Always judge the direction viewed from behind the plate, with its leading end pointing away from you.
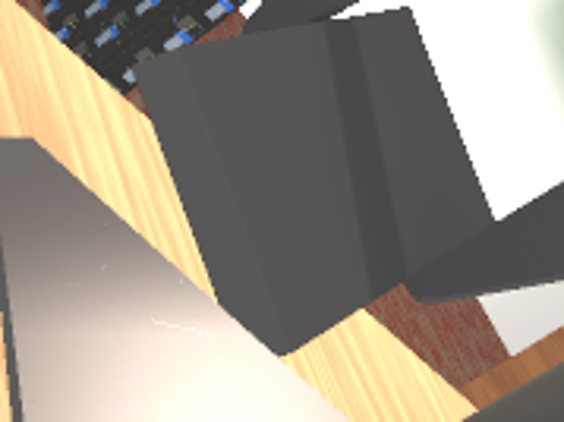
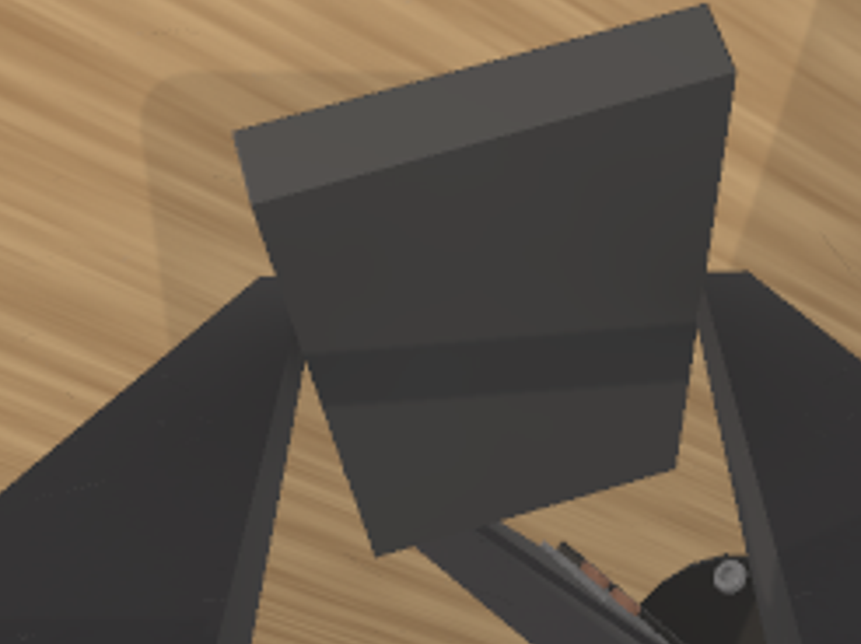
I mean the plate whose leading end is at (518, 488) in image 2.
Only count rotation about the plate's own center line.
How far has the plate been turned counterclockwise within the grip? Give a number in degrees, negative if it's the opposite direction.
+16
